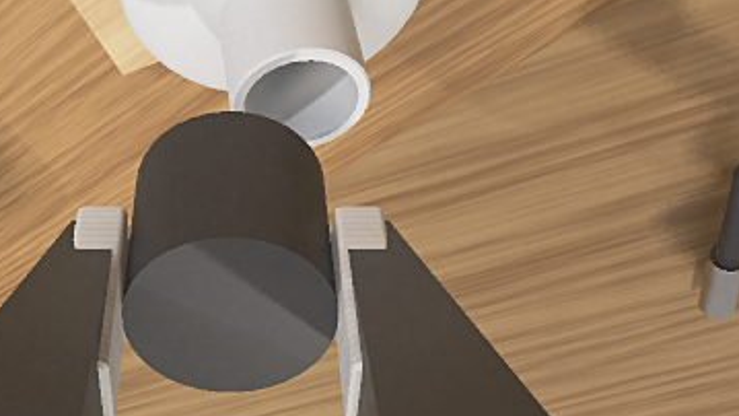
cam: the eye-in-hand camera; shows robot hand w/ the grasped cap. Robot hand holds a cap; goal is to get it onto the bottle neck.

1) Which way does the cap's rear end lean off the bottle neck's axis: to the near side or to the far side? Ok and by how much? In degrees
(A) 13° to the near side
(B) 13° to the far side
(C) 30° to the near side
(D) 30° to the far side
A
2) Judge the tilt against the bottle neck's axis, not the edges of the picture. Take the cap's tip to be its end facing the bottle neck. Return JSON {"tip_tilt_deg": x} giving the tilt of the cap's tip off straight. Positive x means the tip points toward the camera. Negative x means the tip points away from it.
{"tip_tilt_deg": -13}
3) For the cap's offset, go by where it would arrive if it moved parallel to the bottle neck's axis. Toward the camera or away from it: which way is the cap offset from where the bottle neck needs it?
Toward
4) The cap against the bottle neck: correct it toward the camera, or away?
away
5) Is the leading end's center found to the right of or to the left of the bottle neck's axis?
left
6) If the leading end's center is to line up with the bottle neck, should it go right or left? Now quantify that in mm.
right, 11.1 mm
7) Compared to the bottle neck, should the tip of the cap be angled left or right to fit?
Left.
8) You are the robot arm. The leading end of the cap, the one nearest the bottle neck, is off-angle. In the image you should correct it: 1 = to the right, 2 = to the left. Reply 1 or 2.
2
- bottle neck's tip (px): x=301, y=103
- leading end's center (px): x=230, y=189
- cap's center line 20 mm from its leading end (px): x=230, y=297
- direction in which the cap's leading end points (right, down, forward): [0.01, -0.66, 0.75]
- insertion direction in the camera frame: [-0.10, -0.80, 0.59]
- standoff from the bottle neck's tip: 15.9 mm
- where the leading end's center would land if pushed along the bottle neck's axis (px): x=218, y=99
